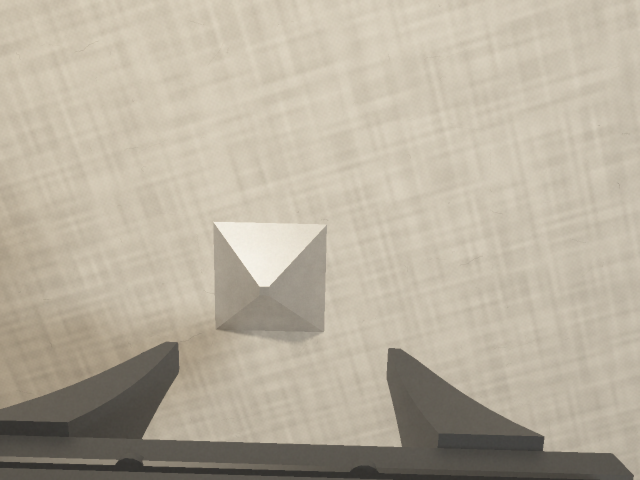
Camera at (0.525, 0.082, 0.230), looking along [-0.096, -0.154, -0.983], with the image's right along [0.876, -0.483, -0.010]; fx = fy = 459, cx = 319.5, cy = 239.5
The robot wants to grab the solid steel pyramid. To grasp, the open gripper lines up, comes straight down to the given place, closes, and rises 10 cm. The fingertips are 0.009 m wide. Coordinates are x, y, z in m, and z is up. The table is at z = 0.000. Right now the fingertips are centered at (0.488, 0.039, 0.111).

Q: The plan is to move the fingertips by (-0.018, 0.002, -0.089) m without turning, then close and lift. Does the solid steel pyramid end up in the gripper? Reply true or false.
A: false

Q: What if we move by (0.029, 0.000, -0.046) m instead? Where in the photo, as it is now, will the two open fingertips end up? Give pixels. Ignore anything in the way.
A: (283, 269) and (439, 273)

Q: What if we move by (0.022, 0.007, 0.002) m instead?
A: (232, 300) and (449, 306)

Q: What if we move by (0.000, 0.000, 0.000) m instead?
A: (177, 357) and (385, 363)

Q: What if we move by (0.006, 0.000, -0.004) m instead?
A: (200, 341) and (402, 347)

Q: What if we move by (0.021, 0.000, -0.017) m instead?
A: (252, 302) and (439, 307)

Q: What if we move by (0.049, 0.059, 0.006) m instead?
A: (214, 68) and (460, 75)

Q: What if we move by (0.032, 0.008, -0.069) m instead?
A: (286, 235) and (425, 239)
